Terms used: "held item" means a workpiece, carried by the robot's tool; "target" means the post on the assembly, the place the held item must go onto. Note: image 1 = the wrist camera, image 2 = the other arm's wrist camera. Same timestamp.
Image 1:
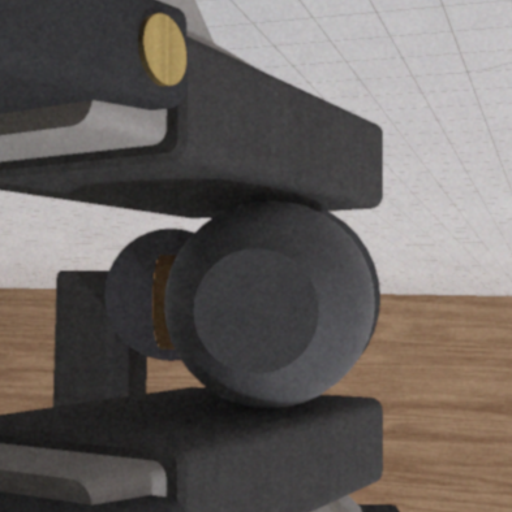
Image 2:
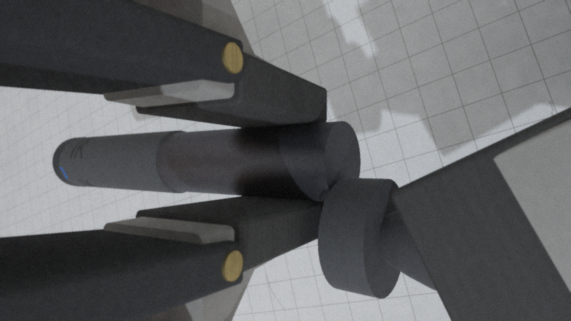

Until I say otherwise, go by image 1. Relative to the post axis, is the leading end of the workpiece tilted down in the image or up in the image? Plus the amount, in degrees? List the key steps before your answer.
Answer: Leading end at [285, 296]
50 mm back along its center line: [260, 309]
If it were straight, that would be at [260, 300]
The difference has a component of 9.1 px down in the image
At about 11.82 px/mm, that's 9.1 / 11.82 = 0.8 mm
Its tail end leans asin(0.8 / 50) = 1° that way, so its leading end points up in the image
Answer: Up, 1 degree

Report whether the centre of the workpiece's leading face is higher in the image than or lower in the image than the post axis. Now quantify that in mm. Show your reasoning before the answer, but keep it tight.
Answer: Leading end at [285, 296], post at [170, 294]
Gap along the axis ≈ 0.3 mm
Pushed straight on, it lands at [285, 296]
Its miss has a component of 1.5 px down in the image
Scale that way ≈ 6.96 px/mm
Offset = 1.5 / 6.96 = 0.2 mm
Answer: Lower, 0.2 mm

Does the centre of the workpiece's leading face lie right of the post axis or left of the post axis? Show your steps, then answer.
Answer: Leading end at [285, 296], post at [170, 294]
Gap along the axis ≈ 0.3 mm
Pushed straight on, it lands at [285, 296]
Its miss has a component of 114.7 px right
Scale that way ≈ 6.96 px/mm
Offset = 114.7 / 6.96 = 16.5 mm
Answer: Right
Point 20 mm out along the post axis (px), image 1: [141, 295]
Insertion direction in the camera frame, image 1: [0.03, -0.02, 1.00]
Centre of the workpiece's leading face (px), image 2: [345, 232]
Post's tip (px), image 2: [344, 161]
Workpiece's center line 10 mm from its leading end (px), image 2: [386, 237]
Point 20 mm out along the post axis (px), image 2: [433, 161]
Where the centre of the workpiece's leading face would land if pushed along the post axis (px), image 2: [343, 232]
